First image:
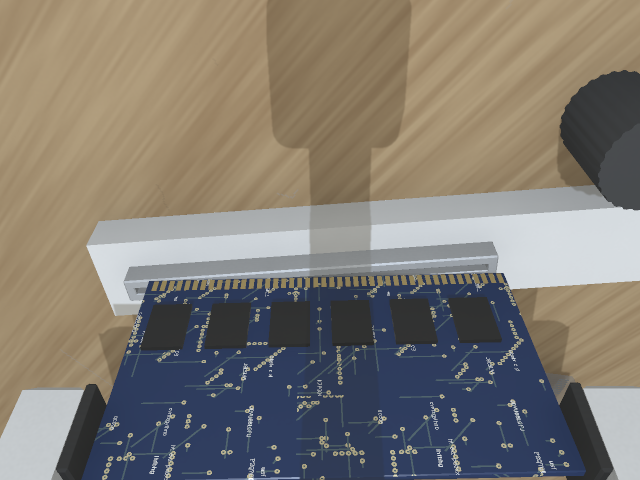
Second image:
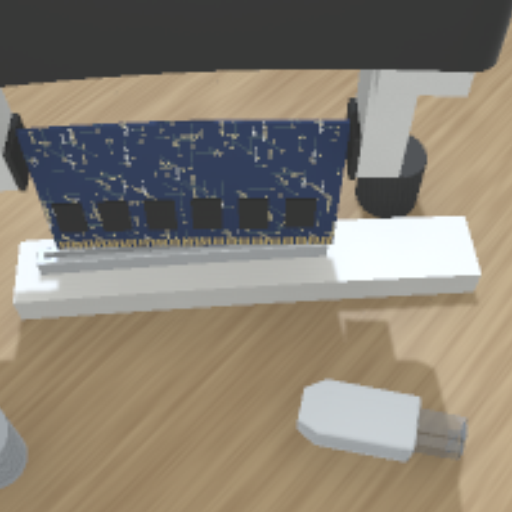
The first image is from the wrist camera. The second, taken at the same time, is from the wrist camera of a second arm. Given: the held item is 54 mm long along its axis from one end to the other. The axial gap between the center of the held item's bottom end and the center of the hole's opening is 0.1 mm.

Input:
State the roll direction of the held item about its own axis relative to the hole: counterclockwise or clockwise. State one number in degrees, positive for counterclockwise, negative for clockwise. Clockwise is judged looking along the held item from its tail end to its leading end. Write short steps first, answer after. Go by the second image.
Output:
Across its leading end, its midline runs from (64, 247) to (325, 242)
Matched to the hole, that would run from (63, 253) to (325, 236)
So it's rolled about 3° clockwise
Final answer: -3

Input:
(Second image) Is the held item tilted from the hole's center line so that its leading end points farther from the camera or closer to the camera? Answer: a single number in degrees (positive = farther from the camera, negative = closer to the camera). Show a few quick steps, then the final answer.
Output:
Leading end at (193, 243)
50 mm back along its center line: (181, 133)
If it were straight, that would be at (181, 133)
The difference has a component of 0.0 px farther from the camera
At about 2.59 px/mm, that's 0.0 / 2.59 = 0.0 mm
Its tail end leans asin(0.0 / 50) = 0° that way
Final answer: 0

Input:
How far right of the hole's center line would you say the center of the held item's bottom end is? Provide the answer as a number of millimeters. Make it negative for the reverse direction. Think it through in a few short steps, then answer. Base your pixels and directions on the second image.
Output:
Leading end at (193, 243), hole at (180, 245)
Gap along the axis ≈ 0.1 mm
Pushed straight in, it lands at (193, 244)
Its miss has a component of 13.1 px right
Scale that way ≈ 3.12 px/mm
Offset = 13.1 / 3.12 = 4.2 mm
Final answer: 4.2

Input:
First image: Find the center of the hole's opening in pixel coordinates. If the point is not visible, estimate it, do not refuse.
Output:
(309, 279)

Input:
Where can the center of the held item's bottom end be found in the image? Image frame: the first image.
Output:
(326, 278)

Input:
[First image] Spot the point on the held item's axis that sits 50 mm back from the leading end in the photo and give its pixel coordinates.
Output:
(332, 458)

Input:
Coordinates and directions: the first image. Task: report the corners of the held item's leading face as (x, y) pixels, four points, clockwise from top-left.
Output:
(158, 280), (494, 272), (493, 277), (159, 285)

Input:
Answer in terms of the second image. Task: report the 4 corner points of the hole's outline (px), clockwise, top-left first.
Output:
(49, 252), (313, 235), (314, 239), (49, 257)

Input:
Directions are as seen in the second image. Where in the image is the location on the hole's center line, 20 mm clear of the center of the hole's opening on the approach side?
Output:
(174, 205)

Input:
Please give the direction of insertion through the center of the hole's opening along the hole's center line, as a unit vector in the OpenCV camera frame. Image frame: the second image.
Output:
[0.00, 0.47, 0.88]

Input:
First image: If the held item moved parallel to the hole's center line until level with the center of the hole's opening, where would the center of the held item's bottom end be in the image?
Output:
(326, 278)
